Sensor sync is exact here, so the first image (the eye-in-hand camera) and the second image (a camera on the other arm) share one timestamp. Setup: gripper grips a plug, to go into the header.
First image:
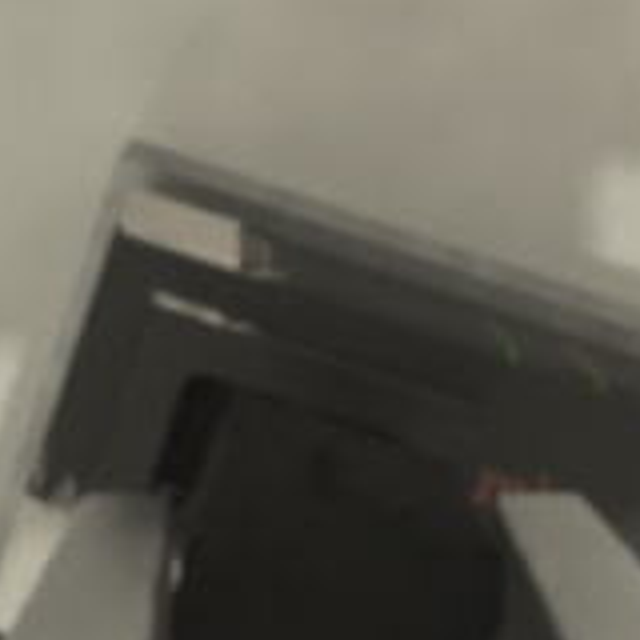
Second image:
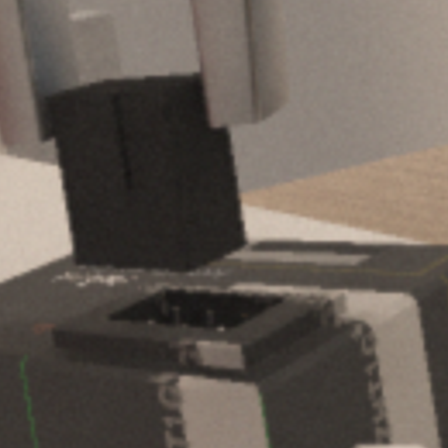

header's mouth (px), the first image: (274, 484)
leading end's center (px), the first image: (319, 504)
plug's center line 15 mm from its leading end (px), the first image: (328, 566)
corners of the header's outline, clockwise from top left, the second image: (101, 318), (165, 288), (291, 297), (229, 330)

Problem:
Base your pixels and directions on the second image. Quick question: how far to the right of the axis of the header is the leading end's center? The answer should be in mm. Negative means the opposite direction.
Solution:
-4

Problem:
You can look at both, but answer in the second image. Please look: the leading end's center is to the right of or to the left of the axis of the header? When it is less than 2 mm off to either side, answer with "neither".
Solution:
left
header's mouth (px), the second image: (195, 308)
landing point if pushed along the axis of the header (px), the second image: (169, 310)

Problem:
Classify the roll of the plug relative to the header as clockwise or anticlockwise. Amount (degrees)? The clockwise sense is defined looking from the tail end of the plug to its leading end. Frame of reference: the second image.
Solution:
0°
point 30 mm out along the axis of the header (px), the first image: (285, 609)

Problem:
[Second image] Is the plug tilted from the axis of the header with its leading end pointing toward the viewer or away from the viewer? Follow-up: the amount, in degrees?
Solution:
0°

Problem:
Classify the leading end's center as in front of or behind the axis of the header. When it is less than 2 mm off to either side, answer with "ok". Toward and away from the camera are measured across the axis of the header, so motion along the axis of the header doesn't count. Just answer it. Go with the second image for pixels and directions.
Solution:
ok

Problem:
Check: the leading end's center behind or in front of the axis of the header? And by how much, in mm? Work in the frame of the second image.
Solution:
1 mm behind

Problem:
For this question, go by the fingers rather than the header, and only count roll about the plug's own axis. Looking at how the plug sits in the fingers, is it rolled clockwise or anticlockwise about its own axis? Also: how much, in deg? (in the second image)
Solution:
19° clockwise
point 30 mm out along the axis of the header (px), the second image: (160, 98)
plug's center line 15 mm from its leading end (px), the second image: (143, 151)
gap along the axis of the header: 8 mm
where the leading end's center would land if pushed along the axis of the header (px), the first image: (314, 477)
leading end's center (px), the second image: (160, 255)
